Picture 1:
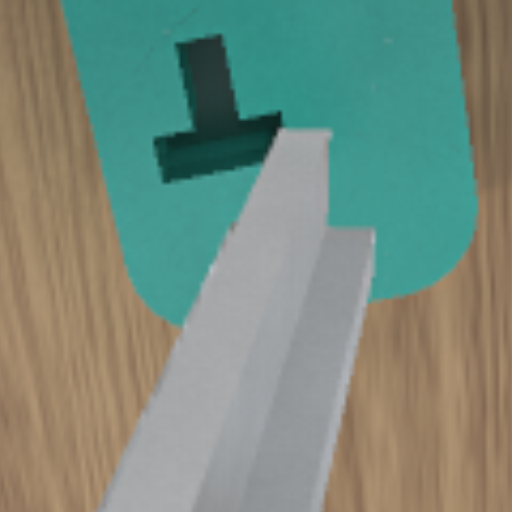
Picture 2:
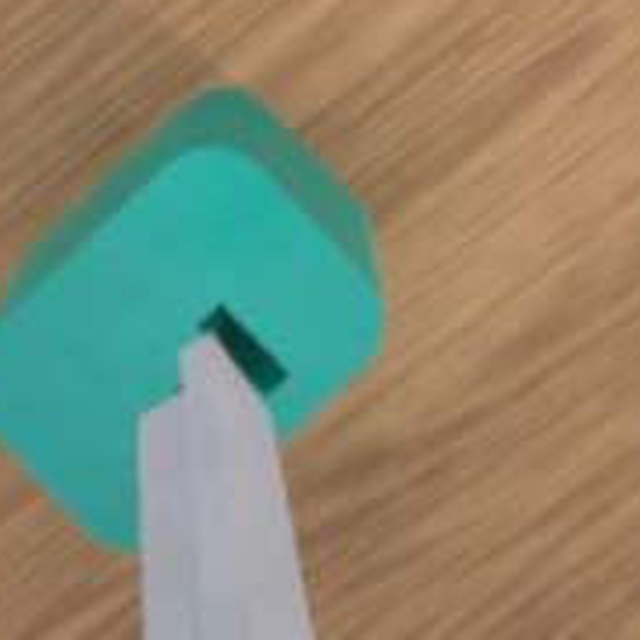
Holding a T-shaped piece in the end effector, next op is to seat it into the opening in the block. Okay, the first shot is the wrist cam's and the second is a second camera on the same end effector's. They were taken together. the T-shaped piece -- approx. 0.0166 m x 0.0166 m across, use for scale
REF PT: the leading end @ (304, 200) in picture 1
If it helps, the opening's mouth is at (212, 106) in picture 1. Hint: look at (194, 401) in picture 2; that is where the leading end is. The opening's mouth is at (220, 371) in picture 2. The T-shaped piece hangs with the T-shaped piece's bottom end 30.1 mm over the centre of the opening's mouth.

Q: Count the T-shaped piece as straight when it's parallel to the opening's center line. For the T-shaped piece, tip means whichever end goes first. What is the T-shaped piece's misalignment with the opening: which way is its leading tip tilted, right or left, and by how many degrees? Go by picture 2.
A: Left, 9 degrees

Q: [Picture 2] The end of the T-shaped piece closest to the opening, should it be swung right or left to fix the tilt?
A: It should be swung right.

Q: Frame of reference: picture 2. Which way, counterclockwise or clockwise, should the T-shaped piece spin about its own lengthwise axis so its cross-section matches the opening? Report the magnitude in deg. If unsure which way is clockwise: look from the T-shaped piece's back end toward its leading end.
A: counterclockwise, 12 degrees

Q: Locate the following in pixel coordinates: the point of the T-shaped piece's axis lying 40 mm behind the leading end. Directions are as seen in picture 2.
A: (215, 618)

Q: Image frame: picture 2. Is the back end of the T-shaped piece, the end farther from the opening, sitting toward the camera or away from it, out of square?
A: Away from it

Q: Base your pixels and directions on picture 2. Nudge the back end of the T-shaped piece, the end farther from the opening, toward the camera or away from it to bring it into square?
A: Toward the camera

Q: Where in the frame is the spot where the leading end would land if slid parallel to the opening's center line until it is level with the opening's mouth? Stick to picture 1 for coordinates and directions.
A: (294, 142)

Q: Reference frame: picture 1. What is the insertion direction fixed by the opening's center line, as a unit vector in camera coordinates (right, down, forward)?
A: [0.00, -0.47, 0.88]

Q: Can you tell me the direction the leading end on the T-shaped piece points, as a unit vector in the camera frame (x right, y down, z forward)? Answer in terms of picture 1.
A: [0.16, -0.53, 0.83]

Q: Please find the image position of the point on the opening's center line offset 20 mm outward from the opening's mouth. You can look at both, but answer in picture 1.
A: (210, 140)

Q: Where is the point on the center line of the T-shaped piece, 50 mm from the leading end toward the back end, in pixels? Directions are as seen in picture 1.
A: (235, 389)

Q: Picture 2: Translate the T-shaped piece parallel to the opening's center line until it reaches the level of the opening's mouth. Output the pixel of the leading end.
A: (209, 305)

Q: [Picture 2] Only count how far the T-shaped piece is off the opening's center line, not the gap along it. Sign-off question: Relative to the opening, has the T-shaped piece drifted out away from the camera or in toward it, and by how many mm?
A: In toward the camera, 11.3 mm

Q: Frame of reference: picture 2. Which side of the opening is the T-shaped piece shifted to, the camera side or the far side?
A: The camera side, 11.3 mm.

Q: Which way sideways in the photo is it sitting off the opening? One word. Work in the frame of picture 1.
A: right

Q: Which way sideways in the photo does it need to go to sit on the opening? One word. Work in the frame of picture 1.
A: left
